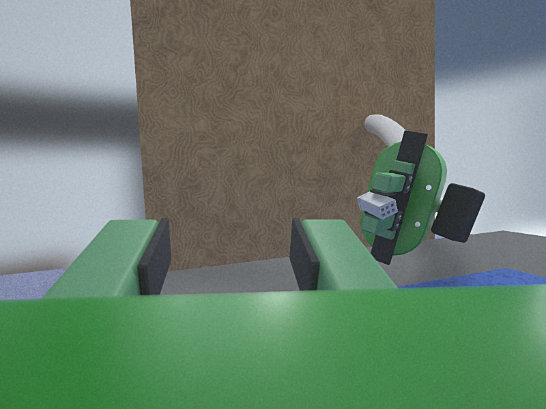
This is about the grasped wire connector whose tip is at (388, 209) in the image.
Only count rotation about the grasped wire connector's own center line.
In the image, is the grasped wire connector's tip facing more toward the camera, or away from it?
toward

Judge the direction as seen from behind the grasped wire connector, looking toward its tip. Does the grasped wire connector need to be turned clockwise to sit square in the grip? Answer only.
no

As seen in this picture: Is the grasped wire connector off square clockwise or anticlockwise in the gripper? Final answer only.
anticlockwise

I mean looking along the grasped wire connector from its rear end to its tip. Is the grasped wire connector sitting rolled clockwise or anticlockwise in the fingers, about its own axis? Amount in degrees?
clockwise, 31°

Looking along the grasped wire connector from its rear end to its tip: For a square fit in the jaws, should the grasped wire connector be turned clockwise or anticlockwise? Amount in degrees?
anticlockwise, 31°
